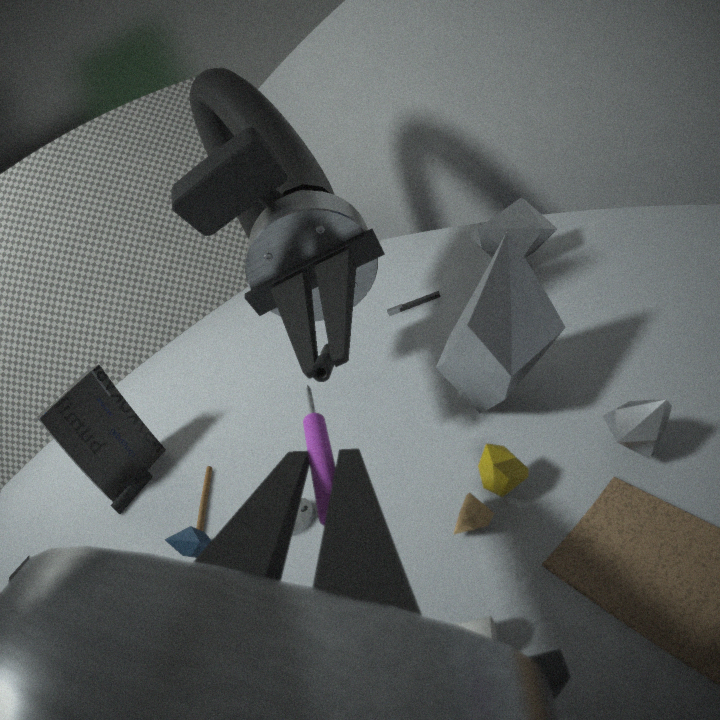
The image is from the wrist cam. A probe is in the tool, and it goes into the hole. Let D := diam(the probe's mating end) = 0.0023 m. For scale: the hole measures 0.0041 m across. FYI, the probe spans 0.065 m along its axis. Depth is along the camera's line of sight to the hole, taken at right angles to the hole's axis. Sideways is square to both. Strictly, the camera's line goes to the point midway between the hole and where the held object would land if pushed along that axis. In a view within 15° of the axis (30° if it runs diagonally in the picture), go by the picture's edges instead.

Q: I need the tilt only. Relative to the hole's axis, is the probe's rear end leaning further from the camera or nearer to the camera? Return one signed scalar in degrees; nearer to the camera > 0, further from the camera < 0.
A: -6
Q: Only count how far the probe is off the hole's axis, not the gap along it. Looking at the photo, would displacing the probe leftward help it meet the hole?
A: No
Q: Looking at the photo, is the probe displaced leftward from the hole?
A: Yes
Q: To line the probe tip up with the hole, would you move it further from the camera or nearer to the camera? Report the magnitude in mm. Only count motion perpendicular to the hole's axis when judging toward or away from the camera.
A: 3 mm nearer
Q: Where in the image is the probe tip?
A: [307, 385]
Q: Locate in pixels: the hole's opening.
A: [320, 372]
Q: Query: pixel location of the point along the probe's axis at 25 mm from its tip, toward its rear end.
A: [315, 426]
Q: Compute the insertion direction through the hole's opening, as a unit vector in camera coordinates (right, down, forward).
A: [0.05, -0.31, 0.95]
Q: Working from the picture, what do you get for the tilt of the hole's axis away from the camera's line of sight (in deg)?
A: 22
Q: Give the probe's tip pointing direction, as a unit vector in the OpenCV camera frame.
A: [-0.21, -0.51, 0.83]
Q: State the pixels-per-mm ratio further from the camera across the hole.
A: 2.2
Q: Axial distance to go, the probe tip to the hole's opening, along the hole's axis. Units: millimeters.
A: 10 mm
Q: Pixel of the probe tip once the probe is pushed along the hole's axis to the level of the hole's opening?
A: [311, 376]
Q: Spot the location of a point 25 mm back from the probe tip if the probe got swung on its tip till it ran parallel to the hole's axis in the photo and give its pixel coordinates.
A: [293, 413]
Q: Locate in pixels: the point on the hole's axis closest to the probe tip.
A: [317, 381]
